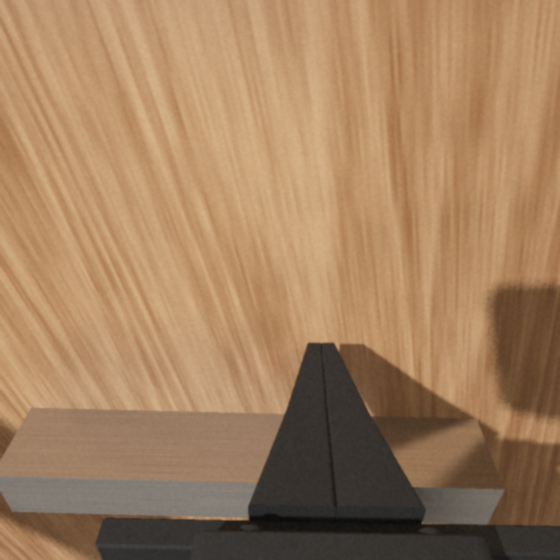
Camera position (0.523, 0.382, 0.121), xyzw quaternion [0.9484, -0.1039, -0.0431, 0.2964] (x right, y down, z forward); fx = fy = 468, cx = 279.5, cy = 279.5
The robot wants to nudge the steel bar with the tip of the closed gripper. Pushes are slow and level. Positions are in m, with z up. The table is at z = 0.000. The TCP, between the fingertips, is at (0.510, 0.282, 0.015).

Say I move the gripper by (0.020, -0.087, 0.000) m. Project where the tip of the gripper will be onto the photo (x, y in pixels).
(405, 497)

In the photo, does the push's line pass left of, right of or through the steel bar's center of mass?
Right of it

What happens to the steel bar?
It slides, and turns clockwise by about 20° (seen from above).
